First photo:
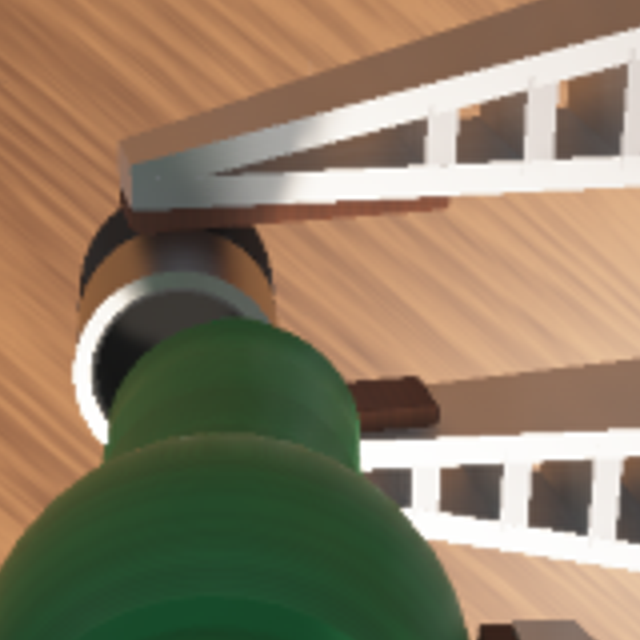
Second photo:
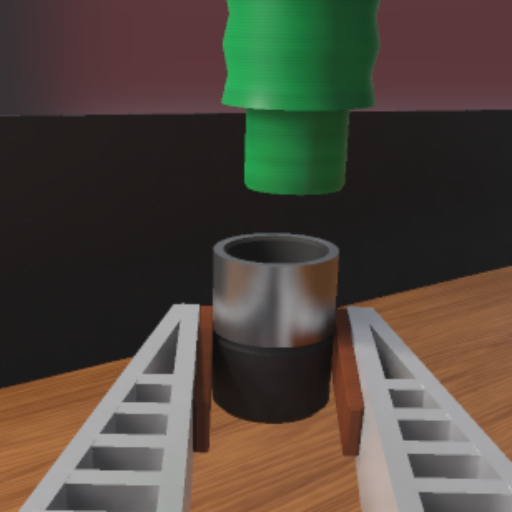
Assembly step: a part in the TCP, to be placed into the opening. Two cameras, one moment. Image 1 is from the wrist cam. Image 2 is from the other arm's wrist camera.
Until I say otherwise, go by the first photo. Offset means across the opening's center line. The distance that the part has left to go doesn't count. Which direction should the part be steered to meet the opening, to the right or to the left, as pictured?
It should be steered to the left.

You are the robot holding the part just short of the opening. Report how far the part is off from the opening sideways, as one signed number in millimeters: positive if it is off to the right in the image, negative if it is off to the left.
+4.7 mm

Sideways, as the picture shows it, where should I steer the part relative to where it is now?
Further left

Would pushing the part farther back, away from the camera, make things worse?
No

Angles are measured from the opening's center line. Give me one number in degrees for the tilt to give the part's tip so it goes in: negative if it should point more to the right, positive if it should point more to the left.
+2.7°
